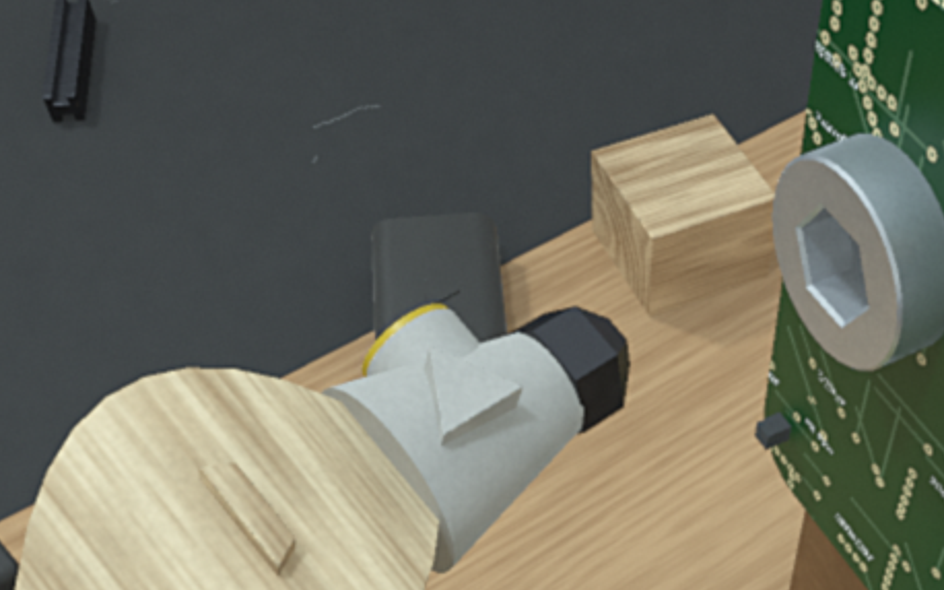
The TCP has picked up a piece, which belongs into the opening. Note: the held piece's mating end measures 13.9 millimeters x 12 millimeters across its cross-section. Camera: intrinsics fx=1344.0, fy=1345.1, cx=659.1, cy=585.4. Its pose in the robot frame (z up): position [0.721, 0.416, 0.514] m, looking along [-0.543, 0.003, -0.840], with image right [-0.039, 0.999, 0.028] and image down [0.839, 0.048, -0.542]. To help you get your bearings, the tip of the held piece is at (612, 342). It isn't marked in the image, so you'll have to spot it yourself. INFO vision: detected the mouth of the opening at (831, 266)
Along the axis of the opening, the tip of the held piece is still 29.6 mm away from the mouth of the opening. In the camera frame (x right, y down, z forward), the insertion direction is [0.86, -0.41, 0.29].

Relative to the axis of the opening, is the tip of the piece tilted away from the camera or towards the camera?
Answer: away
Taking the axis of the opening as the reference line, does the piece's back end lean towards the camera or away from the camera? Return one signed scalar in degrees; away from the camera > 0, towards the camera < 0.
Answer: -11
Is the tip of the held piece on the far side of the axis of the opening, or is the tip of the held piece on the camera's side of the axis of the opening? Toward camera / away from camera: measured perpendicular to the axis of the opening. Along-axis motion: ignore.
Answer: camera's side
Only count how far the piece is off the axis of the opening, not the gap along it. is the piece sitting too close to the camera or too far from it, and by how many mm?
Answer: too close to the camera, 1.9 mm
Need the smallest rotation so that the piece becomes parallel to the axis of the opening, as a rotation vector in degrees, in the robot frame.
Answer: [3, 2, -13]
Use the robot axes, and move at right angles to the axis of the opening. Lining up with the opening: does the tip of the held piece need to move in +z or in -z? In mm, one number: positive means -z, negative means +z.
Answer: 2.4
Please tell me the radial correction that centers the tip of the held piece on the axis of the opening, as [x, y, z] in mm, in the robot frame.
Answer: [0.0, 0.0, -2.4]
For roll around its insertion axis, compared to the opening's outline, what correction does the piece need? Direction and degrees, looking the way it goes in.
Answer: Counterclockwise 16°
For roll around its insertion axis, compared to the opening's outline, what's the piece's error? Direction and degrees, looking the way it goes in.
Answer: Clockwise 16°
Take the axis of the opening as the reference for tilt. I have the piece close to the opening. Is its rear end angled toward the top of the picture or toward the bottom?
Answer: Bottom
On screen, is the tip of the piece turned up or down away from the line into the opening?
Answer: up
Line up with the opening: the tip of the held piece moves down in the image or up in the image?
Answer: down
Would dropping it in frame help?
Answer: Yes
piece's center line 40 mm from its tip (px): (307, 530)
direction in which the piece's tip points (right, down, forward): [0.72, -0.53, 0.44]
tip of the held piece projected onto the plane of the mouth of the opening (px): (834, 251)
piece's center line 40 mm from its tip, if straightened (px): (266, 484)
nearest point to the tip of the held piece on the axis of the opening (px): (612, 357)
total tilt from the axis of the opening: 14°
